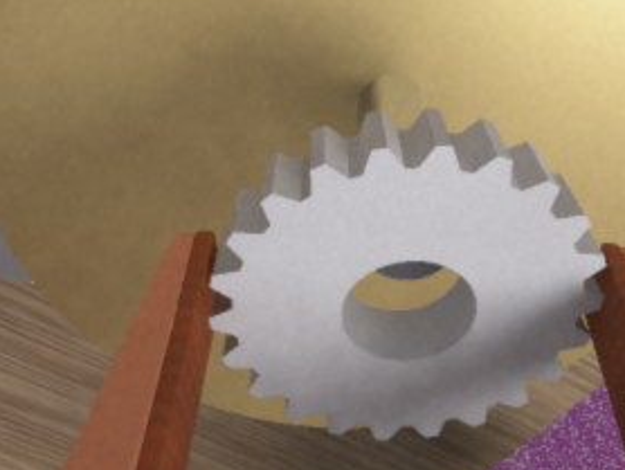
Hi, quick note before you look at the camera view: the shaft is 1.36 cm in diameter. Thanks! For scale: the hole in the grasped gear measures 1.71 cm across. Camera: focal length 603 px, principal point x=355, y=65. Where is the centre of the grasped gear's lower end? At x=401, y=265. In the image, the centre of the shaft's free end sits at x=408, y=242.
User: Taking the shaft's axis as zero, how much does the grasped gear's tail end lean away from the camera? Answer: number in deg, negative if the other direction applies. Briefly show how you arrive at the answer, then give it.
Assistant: Leading end at x=401, y=265
10 mm back along its center line: x=411, y=324
If it were straight, that would be at x=407, y=324
The difference has a component of 1.2 px further from the camera
At about 6.0 px/mm, that's 1.2 / 6.0 = 0.2 mm
Its tail end leans asin(0.2 / 10) = 1° that way, so its leading end points nearer to the camera
So: 1
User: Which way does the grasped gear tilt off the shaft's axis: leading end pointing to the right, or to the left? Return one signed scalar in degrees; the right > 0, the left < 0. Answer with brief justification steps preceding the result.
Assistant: Leading end at x=401, y=265
10 mm back along its center line: x=411, y=324
If it were straight, that would be at x=407, y=324
The difference has a component of 3.6 px to the right
At about 8.21 px/mm, that's 3.6 / 8.21 = 0.4 mm
Its tail end leans asin(0.4 / 10) = 2° that way, so its leading end points to the left
So: -2
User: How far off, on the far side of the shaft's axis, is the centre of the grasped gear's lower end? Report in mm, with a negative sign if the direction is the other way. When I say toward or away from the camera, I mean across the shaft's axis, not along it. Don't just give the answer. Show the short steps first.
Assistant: Leading end at x=401, y=265, shaft at x=408, y=242
Gap along the axis ≈ 1.4 mm
Pushed straight on, it lands at x=400, y=258
Its miss has a component of 14.9 px further from the camera
Scale that way ≈ 5.67 px/mm
Offset = 14.9 / 5.67 = 2.6 mm
So: 2.6
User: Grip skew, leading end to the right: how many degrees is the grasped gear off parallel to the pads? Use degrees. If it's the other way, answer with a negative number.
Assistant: -3
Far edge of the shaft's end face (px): x=412, y=280
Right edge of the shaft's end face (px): x=457, y=238
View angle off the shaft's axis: 41 deg
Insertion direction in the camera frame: [0.00, -0.41, 0.91]
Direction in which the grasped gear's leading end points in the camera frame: [-0.05, -0.43, 0.90]
